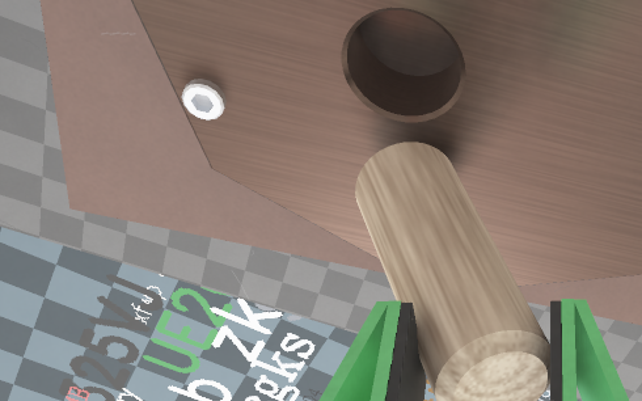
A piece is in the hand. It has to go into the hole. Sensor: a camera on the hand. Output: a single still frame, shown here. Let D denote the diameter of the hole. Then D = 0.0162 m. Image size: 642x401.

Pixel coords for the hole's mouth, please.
(404, 67)

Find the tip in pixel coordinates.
(403, 181)

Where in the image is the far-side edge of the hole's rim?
(394, 116)

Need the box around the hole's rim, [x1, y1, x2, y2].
[346, 12, 460, 118]

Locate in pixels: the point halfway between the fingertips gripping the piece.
(485, 341)

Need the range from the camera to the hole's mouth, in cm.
14.0 cm

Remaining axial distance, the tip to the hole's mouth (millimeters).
3.5 mm

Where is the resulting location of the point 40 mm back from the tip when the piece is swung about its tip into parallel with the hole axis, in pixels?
(369, 369)

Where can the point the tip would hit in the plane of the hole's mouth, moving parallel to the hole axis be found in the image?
(406, 168)

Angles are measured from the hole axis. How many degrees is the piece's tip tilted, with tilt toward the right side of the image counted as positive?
-20°

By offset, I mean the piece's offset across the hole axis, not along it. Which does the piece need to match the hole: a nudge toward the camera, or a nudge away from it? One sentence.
It needs a nudge toward the camera.

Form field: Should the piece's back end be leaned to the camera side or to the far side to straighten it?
The back end should be leaned 7° to the far side.
